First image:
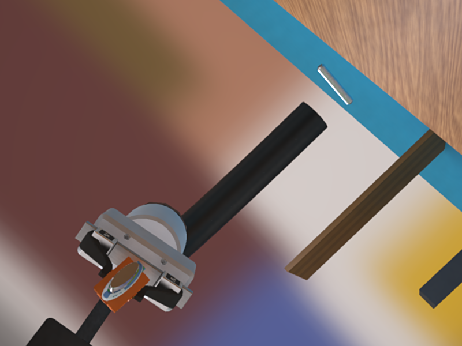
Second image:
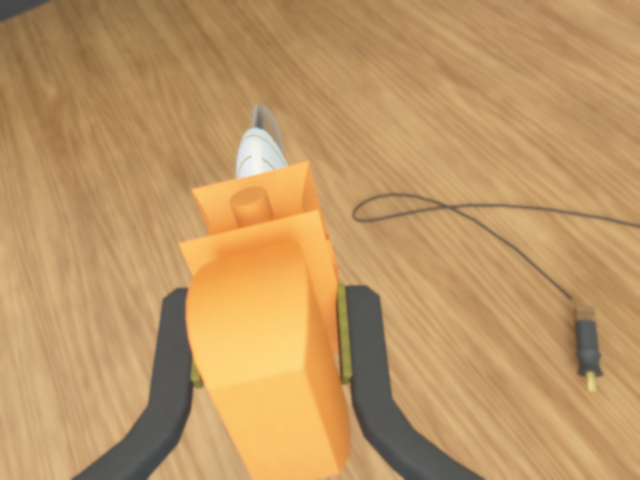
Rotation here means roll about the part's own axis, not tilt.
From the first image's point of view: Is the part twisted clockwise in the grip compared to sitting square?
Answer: Yes
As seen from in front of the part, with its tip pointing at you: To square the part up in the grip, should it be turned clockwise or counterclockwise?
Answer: Counterclockwise
